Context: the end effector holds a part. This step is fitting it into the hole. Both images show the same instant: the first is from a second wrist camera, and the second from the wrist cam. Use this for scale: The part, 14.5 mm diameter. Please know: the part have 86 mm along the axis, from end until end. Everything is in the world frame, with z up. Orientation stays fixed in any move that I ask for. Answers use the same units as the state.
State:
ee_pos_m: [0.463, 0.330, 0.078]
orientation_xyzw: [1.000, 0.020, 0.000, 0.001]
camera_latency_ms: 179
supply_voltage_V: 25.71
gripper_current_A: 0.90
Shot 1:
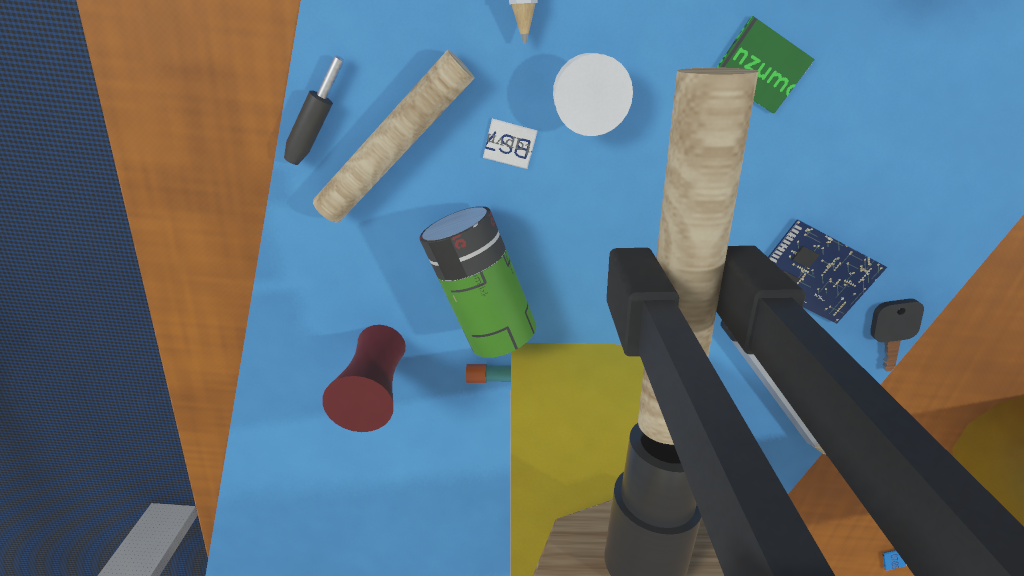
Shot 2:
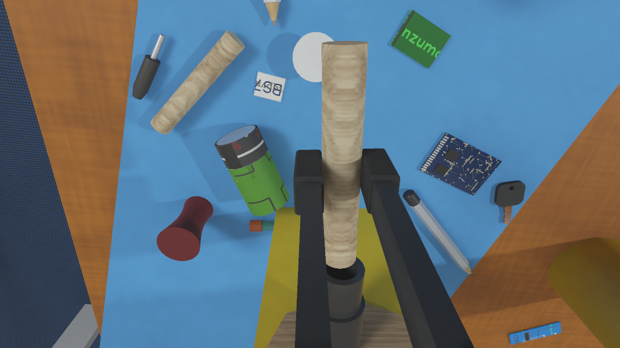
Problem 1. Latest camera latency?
179 ms
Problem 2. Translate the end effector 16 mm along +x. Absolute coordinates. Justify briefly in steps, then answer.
Now at [0.463, 0.330, 0.078]
Move by [0.016, 0.000, 0.000]
x: 0.463 + 0.016 = 0.479
y: 0.330 + 0.000 = 0.330
z: 0.078 + 0.000 = 0.078
Final answer: [0.479, 0.330, 0.078]
